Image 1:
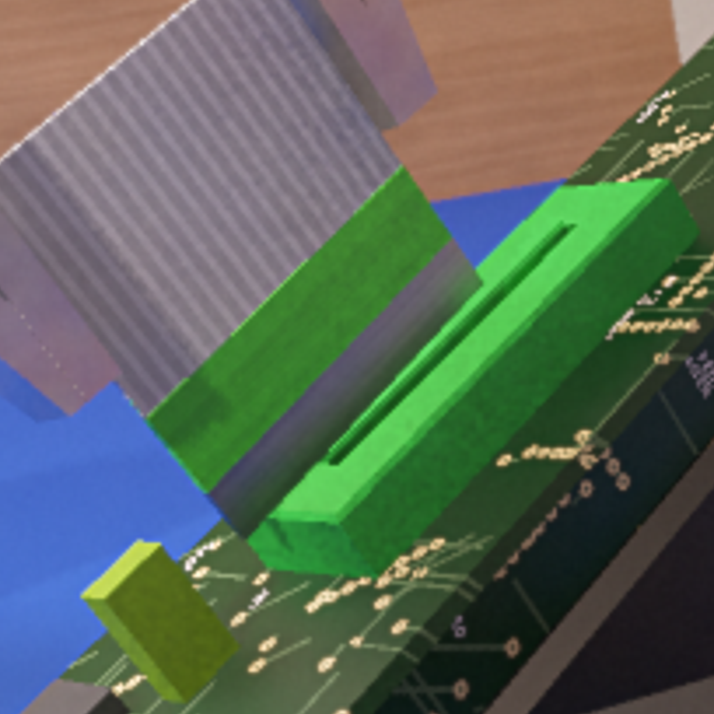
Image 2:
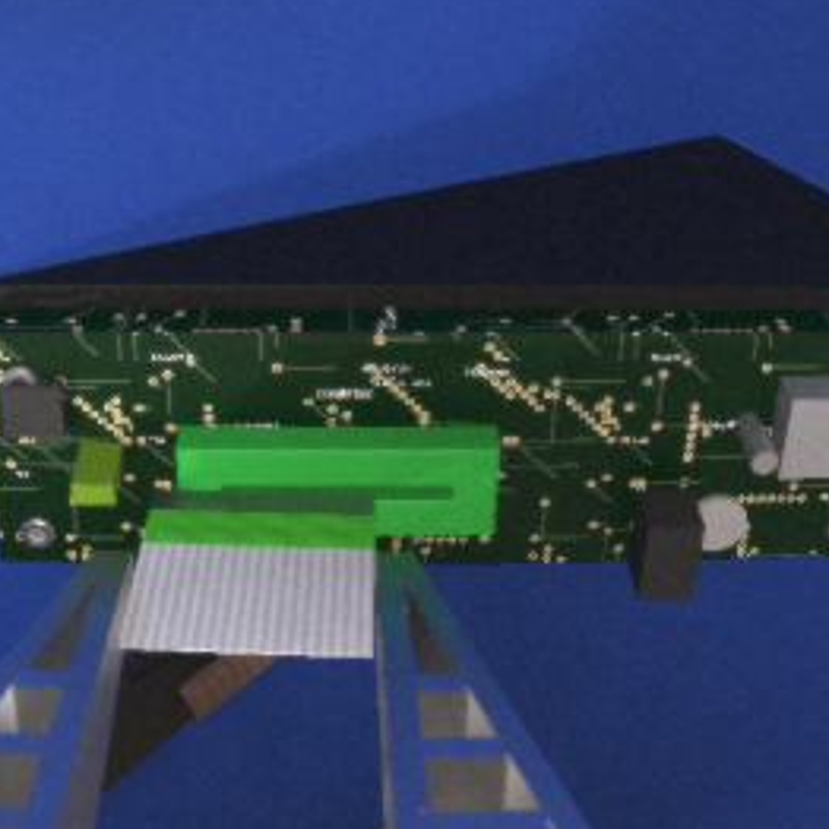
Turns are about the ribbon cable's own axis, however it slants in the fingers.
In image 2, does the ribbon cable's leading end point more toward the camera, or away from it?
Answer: away

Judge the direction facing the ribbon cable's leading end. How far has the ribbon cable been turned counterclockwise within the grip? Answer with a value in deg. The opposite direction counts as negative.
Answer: 0

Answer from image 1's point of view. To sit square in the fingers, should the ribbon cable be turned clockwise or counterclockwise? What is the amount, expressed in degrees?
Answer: 0°

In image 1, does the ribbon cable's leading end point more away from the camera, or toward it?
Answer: away
